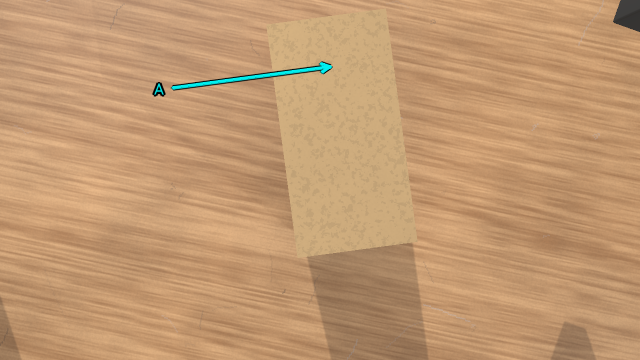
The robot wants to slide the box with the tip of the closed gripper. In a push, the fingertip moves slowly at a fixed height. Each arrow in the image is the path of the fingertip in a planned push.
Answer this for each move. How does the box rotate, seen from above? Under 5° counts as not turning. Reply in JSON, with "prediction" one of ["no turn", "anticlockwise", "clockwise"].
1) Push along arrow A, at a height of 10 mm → {"prediction": "clockwise"}
